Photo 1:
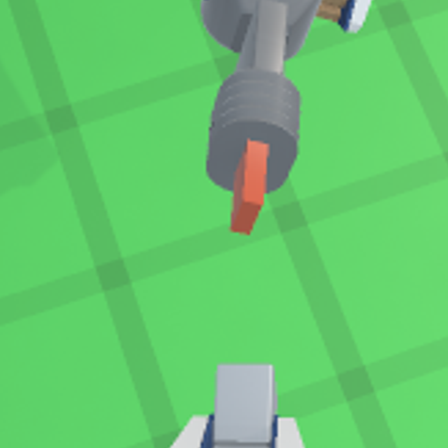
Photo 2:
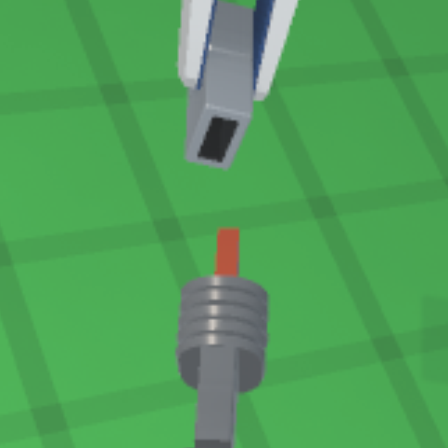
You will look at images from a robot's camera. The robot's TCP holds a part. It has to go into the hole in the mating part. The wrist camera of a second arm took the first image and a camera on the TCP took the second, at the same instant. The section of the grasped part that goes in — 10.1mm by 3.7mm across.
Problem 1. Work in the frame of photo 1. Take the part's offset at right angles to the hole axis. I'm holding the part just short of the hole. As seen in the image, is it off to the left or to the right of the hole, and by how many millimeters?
To the left, 2 mm
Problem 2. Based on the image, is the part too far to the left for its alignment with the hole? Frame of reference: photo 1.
Yes
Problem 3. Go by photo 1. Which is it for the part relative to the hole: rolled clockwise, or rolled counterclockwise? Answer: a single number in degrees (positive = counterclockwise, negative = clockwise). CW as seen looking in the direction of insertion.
17
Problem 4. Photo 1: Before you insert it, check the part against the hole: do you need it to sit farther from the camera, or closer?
Farther
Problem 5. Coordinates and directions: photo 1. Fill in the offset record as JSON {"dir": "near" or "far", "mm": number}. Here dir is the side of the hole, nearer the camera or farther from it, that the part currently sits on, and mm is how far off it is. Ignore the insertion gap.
{"dir": "near", "mm": 6}
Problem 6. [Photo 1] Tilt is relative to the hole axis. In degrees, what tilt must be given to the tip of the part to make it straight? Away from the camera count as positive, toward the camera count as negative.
+4°
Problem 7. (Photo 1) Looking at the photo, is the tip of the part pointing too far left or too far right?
It's pointing too far left.
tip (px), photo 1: (246, 218)
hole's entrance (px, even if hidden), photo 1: (248, 380)
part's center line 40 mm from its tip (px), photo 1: (260, 41)
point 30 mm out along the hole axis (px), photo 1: (255, 225)
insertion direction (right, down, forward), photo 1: [-0.03, 0.95, -0.32]
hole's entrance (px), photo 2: (217, 139)
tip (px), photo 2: (229, 244)
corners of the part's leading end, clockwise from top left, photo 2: (218, 228), (238, 228), (239, 259), (220, 258)
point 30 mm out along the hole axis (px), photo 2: (213, 272)
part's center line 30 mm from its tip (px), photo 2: (218, 400)
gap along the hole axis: 28 mm
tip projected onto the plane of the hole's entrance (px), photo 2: (232, 119)
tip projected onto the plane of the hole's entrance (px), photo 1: (239, 366)
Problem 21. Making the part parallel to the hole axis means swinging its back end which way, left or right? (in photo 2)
right
